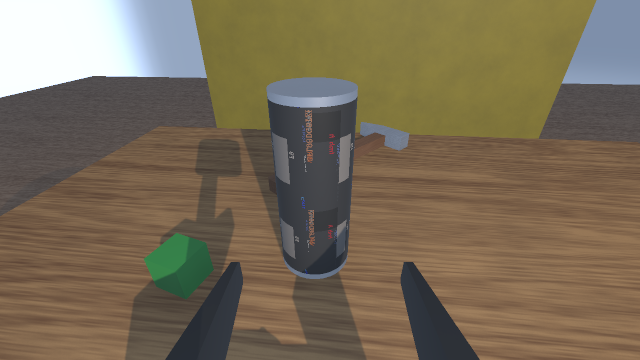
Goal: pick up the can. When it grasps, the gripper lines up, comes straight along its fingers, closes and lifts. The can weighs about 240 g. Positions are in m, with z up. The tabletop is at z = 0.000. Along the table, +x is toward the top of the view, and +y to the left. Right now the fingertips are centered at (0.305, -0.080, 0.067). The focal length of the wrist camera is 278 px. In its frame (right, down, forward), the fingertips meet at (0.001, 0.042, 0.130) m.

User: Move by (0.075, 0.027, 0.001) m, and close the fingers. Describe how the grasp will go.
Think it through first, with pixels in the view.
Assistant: Open fingertips: (229, 184) and (336, 184)
Their height above the table: 0.068 m
Way in: a finger hits the can at (338, 192).
Answer: A finger hits the can on the way in.

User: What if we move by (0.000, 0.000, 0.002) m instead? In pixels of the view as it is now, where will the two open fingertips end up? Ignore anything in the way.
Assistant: (241, 266) and (403, 266)

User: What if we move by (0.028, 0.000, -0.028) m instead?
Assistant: (260, 265) and (384, 265)

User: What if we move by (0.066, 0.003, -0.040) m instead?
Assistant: (266, 238) and (367, 237)

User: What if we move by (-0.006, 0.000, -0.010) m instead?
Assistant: (241, 294) and (402, 294)
